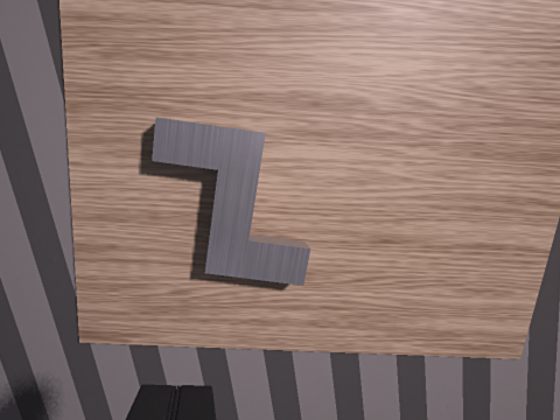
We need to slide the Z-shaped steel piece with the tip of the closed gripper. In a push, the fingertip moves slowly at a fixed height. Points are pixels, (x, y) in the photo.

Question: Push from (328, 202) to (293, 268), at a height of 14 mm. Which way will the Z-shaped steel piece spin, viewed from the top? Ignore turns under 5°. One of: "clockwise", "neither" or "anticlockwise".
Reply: clockwise

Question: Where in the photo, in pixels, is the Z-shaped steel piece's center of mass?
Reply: (233, 203)

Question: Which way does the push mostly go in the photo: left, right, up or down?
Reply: down
